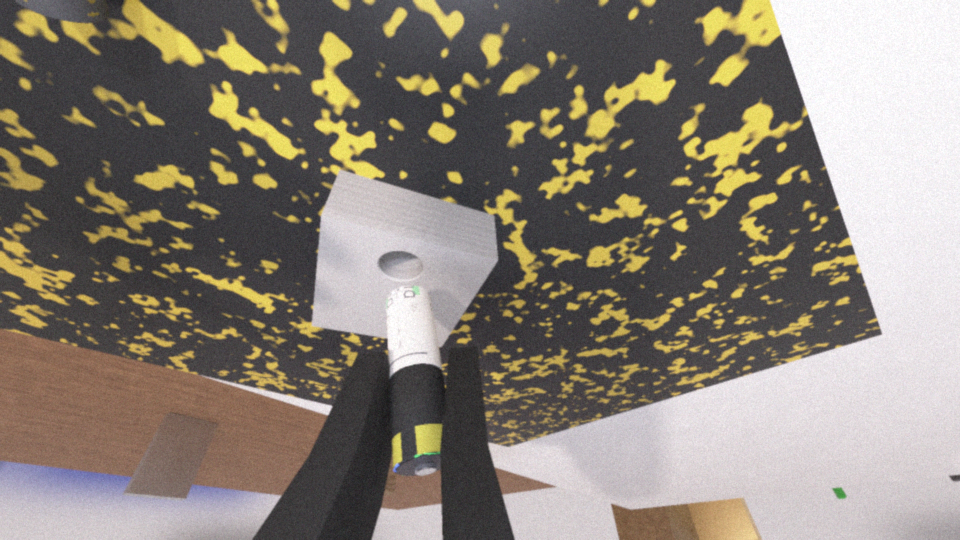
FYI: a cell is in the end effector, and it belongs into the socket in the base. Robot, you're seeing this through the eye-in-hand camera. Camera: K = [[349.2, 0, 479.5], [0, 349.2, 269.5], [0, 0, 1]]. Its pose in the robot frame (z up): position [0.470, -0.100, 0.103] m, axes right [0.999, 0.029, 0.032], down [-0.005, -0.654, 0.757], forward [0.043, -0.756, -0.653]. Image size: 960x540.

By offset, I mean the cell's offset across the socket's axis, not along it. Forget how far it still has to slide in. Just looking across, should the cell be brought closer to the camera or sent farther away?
closer

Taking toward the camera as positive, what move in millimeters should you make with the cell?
2 mm

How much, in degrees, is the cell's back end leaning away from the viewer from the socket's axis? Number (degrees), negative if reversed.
-5.9

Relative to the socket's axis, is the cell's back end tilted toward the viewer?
Yes

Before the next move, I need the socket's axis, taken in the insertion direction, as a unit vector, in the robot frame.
[0.00, 0.00, -1.00]

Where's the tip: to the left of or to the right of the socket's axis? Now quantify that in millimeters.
Right, 4 mm

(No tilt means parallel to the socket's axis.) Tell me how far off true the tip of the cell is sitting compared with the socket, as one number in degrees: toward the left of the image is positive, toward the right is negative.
9.4°

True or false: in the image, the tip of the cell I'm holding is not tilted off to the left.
False

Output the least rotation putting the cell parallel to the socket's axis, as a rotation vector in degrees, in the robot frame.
[4, -10, 0]

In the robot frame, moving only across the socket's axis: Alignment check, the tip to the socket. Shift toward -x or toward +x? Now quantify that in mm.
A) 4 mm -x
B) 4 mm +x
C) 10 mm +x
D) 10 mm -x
A

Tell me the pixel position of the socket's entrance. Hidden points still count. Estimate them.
(400, 266)

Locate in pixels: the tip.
(408, 299)

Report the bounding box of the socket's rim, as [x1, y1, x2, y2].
[378, 251, 422, 280]

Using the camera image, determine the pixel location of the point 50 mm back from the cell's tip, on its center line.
(425, 465)

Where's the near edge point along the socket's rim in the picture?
(402, 252)

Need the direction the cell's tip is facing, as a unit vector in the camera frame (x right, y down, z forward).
[-0.21, -0.70, 0.68]

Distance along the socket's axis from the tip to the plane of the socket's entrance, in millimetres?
12 mm

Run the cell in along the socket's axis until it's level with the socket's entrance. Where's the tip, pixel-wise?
(412, 271)
